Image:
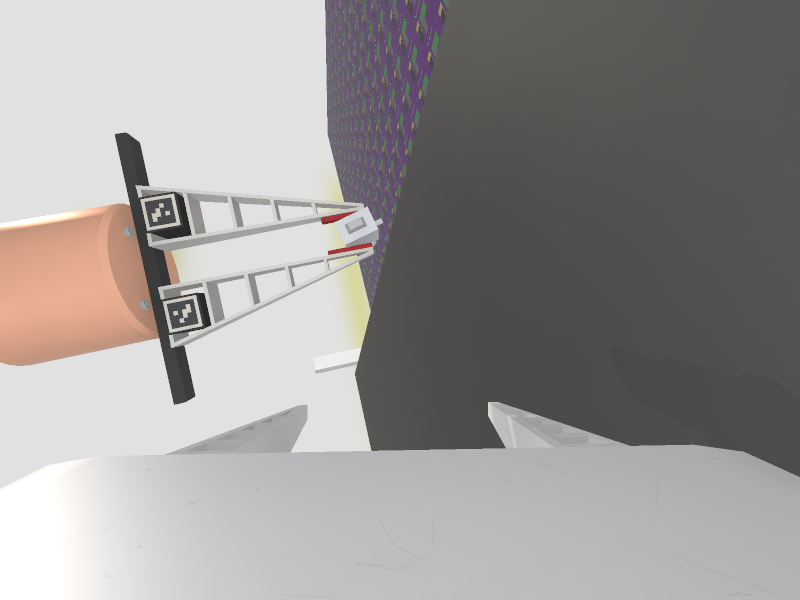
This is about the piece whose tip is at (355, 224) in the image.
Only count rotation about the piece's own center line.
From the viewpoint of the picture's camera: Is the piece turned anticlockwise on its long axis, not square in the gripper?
yes

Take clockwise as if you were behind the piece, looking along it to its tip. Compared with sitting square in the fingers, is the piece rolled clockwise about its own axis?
yes

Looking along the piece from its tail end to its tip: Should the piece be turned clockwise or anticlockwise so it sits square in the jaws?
anticlockwise
